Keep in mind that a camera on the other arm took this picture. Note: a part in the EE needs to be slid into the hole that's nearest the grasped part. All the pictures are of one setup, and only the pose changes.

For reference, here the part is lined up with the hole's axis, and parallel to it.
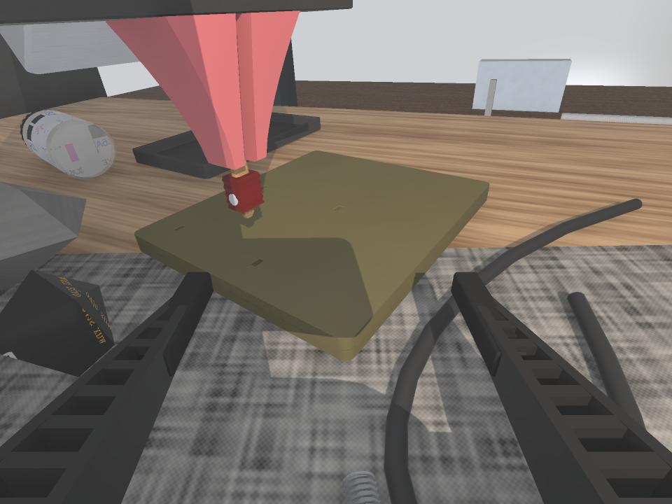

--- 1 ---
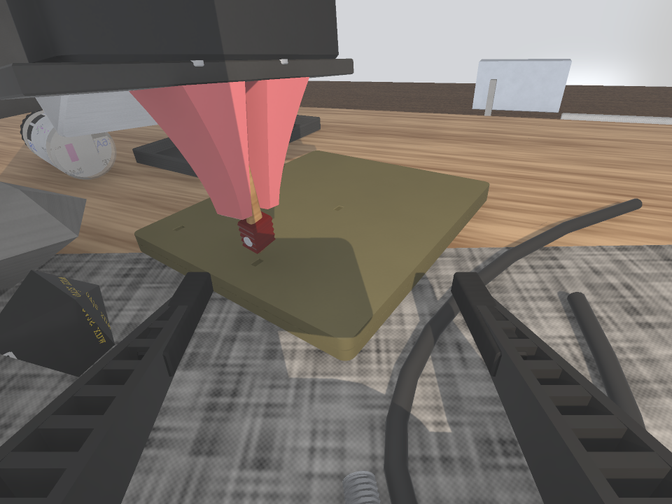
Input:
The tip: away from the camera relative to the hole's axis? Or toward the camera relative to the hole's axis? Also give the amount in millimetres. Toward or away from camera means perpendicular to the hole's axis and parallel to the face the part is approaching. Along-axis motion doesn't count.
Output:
3.2 mm away
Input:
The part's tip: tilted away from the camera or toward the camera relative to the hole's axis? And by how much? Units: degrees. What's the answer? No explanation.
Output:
12 degrees away
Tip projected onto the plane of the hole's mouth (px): (262, 257)

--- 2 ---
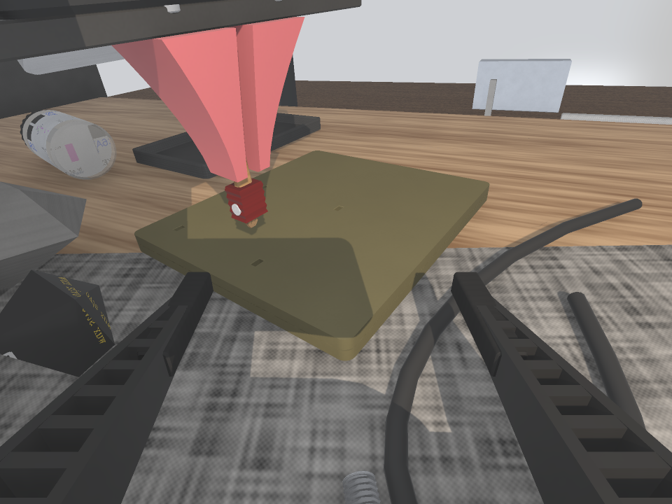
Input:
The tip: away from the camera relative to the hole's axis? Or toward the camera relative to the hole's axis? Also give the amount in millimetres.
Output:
3.8 mm toward
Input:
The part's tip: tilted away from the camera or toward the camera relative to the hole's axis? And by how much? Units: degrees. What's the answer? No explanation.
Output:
1 degree away
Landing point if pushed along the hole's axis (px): (259, 266)

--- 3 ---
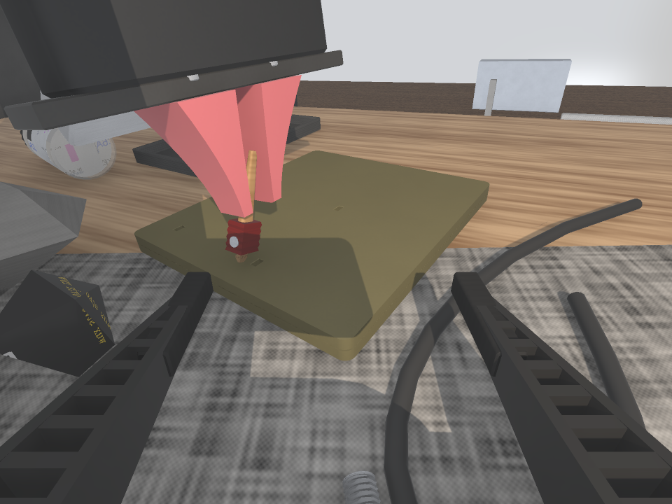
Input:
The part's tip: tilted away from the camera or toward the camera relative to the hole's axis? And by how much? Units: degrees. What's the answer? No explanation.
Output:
12 degrees toward
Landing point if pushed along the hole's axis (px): (241, 264)

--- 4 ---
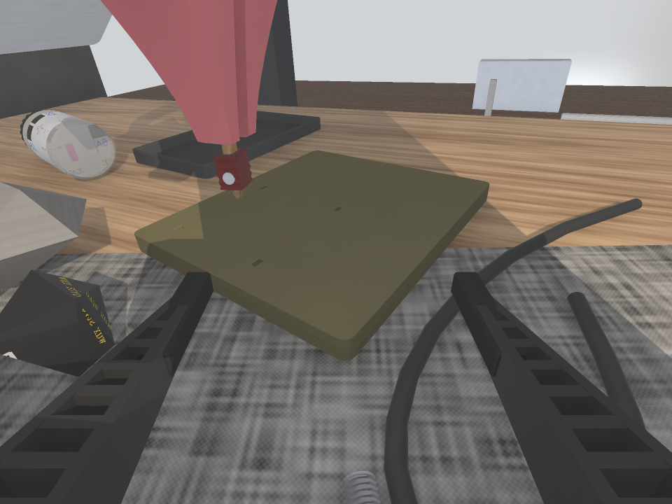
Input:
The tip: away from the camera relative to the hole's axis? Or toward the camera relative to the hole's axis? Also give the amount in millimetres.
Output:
2.6 mm away
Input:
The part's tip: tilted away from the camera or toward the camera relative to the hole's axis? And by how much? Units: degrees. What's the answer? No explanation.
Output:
2 degrees toward
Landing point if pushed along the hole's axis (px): (252, 259)

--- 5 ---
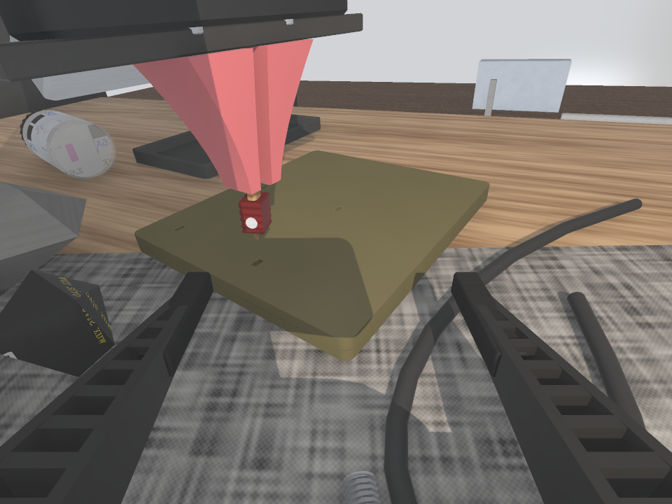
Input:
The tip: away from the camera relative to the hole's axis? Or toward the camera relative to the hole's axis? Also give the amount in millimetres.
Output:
3.0 mm toward
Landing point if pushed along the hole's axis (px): (263, 265)

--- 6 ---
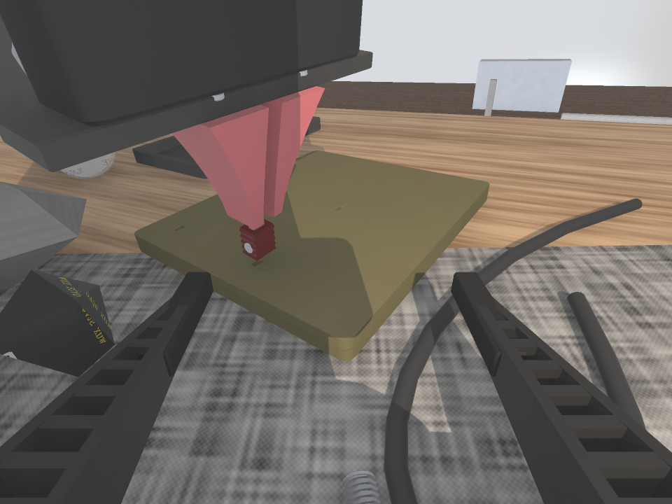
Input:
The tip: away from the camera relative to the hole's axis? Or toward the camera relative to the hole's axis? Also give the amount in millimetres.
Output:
0.5 mm away
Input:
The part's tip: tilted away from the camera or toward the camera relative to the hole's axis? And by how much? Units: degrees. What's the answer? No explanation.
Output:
7 degrees away
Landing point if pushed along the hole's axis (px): (260, 260)

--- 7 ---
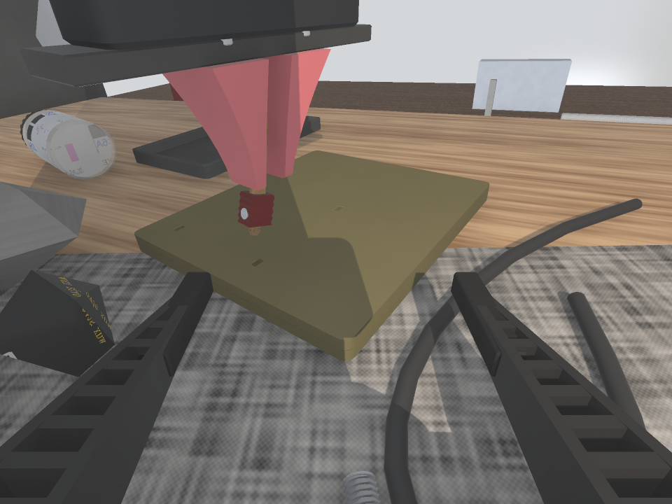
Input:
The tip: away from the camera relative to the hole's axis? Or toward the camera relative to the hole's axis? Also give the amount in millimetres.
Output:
3.1 mm away
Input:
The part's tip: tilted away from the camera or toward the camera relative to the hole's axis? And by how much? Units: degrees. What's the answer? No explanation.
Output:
10 degrees toward
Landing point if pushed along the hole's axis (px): (258, 257)
